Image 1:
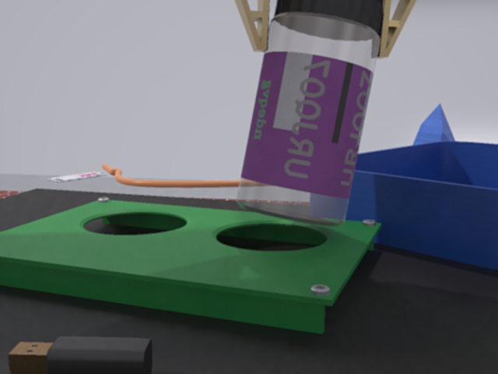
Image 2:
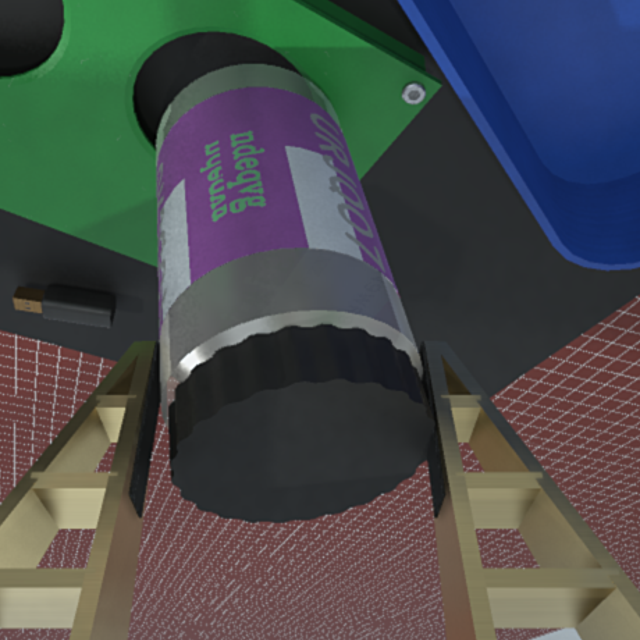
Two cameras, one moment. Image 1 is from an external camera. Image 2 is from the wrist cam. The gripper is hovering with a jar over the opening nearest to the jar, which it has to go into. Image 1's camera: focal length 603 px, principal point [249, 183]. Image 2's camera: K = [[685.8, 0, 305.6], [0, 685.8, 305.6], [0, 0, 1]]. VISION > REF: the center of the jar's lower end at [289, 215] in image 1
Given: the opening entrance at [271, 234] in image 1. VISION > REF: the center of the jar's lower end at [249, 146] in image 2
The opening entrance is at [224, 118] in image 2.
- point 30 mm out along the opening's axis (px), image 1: [271, 173]
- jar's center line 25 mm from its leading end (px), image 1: [299, 164]
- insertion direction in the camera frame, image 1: [0.00, 0.98, 0.18]
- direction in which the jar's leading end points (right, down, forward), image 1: [-0.19, 0.98, 0.05]
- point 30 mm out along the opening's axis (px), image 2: [211, 189]
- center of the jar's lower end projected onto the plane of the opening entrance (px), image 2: [252, 124]
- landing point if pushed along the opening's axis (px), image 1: [288, 234]
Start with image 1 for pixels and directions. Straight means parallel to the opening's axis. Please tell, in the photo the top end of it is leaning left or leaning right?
right
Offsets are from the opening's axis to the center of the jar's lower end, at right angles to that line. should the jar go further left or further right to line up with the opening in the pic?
further left
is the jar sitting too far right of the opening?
yes
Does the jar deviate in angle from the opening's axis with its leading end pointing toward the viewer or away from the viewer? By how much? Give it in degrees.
toward, 8 degrees
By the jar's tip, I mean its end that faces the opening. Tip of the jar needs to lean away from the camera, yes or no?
Yes
